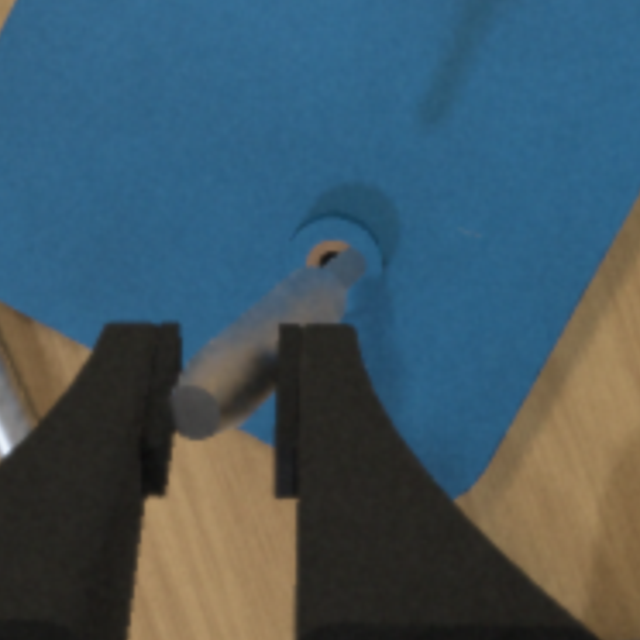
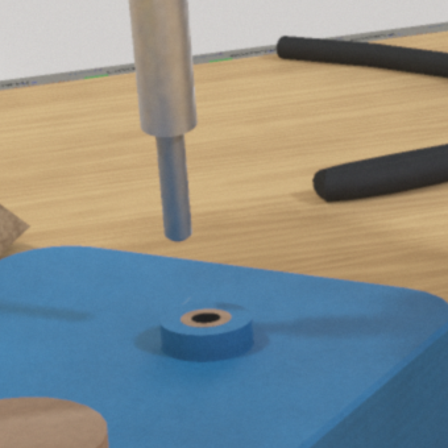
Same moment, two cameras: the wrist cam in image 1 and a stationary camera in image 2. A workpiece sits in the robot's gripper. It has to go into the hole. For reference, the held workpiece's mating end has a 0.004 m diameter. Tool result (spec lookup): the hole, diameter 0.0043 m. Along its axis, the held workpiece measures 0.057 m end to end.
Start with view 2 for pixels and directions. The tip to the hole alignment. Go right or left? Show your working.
Tip at (178, 236), hole at (205, 318)
Gap along the axis ≈ 11.4 mm
Pushed straight in, it lands at (183, 311)
Its miss has a component of 21.7 px left
Scale that way ≈ 6.97 px/mm
Offset = 21.7 / 6.97 = 3.1 mm
=> right
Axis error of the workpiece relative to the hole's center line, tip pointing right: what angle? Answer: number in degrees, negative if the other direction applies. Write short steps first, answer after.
Tip at (178, 236)
30 mm back along its center line: (161, 44)
If it were straight, that would be at (164, 30)
The difference has a component of 3.1 px left
At about 7.36 px/mm, that's 3.1 / 7.36 = 0.4 mm
Its tail end leans asin(0.4 / 30) = 1° that way, so its tip points right
=> +1
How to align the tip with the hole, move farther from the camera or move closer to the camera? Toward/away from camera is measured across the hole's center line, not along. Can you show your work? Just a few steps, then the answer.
View 2: tip at (178, 236), hole at (205, 318)
View 1: tip at (352, 262), hole at (333, 266)
Let g be the gap along the axis, d the offset away from view 2's camera, and s the offset to the right in view 2
s ≈ -3.1 mm
In view 2 it looks 11.9 mm out along the axis: 0.94 g + 0.35 d = 11.9
In view 1 it looks 2.3 mm across the axis (right is positive): 0.96 d + 0.27 s = 2.3
Solving: g = 11.4 mm, d = 3.3 mm
=> closer
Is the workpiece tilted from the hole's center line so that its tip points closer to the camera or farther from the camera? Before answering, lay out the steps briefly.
If it were straight, the workpiece would be seen about 72° from end-on
It's seen about 60° from end-on
Its tail end leans 72 - 60 = 12° closer to the camera, so its tip points farther from the camera
=> farther
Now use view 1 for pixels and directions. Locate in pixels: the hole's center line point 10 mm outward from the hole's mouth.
(329, 285)
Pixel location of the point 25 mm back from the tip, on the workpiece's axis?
(296, 315)
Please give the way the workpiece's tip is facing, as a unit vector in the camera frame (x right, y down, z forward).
[0.29, -0.08, 0.95]
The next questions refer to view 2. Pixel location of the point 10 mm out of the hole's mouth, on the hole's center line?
(201, 252)
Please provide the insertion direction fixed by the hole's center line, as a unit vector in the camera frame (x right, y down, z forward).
[0.09, 0.95, 0.30]
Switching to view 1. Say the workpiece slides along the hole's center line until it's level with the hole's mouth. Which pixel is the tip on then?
(355, 242)
